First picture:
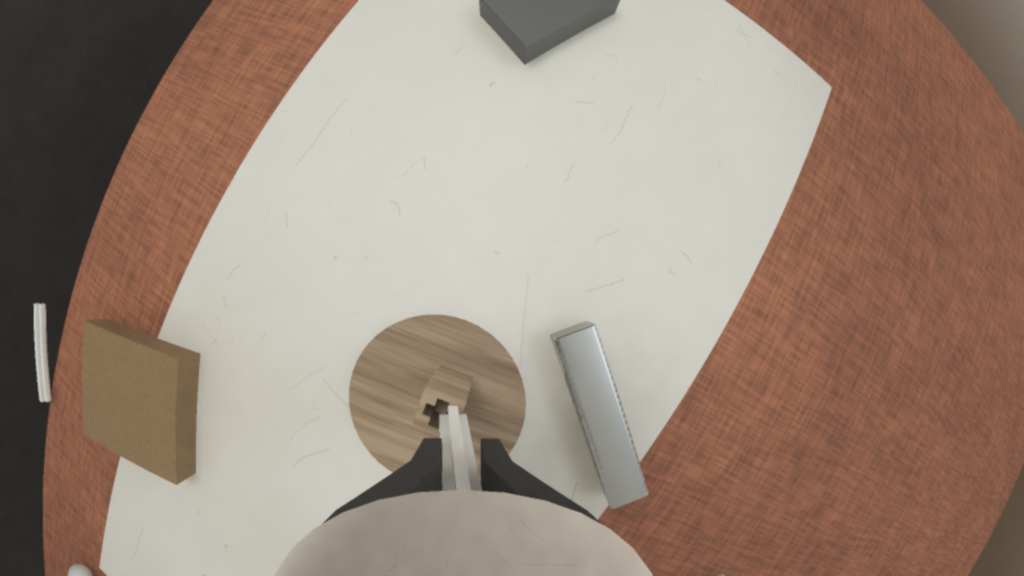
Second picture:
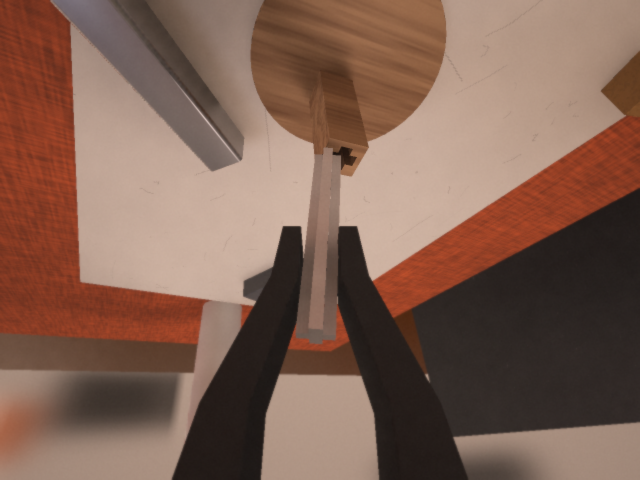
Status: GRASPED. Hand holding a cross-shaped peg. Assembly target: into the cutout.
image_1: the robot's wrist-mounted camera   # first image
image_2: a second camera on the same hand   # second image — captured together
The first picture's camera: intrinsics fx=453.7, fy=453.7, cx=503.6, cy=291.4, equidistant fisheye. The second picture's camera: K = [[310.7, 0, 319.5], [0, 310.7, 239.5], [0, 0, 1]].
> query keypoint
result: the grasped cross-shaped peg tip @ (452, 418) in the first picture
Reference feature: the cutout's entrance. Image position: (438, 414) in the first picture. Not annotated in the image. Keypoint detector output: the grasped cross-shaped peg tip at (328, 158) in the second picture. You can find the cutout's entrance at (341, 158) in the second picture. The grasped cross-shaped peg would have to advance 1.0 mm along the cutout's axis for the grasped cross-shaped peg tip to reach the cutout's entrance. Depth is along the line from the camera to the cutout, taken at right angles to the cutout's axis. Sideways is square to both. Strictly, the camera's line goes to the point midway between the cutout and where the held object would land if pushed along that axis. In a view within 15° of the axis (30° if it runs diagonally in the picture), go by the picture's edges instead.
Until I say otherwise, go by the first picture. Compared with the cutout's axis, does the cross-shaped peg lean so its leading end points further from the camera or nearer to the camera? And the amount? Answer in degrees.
Nearer, 1°
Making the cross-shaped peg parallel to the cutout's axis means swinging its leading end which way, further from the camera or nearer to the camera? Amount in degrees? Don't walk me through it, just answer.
Further, 1°
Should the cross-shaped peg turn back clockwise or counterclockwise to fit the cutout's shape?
clockwise
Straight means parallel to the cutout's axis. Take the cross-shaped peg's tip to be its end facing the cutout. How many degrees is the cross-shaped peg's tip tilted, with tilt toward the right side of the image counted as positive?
-9°
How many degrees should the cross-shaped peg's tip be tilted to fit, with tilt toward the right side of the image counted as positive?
9°
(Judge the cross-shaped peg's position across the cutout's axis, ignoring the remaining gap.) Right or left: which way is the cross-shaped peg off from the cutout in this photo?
It's off to the right.
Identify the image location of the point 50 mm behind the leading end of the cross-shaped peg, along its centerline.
(460, 485)
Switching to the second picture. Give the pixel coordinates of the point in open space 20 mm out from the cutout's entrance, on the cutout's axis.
(347, 196)
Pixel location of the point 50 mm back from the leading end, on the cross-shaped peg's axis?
(320, 266)
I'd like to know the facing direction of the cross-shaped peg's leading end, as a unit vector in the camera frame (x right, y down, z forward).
[0.06, -0.79, 0.61]
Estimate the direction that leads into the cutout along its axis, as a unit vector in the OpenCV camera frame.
[-0.08, -0.83, 0.55]
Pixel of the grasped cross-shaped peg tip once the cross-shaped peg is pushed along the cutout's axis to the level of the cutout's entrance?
(327, 156)
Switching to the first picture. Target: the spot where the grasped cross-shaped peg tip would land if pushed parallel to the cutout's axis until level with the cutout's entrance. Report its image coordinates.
(453, 417)
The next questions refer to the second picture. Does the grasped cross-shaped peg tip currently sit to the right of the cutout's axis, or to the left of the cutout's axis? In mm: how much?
Left, 5 mm
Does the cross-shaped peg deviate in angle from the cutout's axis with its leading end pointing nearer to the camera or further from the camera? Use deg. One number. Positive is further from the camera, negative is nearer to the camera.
+6
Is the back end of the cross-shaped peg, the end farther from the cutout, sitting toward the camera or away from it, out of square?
Toward the camera
